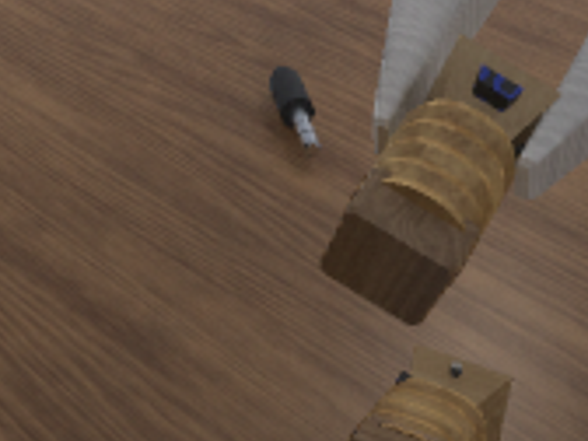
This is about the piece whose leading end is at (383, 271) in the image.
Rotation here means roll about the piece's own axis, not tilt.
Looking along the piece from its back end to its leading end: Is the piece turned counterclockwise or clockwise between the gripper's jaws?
Counterclockwise
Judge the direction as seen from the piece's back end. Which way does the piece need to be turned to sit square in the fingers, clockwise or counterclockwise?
Clockwise
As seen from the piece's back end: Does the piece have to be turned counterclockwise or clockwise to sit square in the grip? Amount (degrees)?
Clockwise, 22.2°
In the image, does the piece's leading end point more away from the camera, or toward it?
Toward
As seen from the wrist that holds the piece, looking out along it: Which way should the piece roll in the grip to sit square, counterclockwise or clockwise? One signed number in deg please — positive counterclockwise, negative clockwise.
-22.2
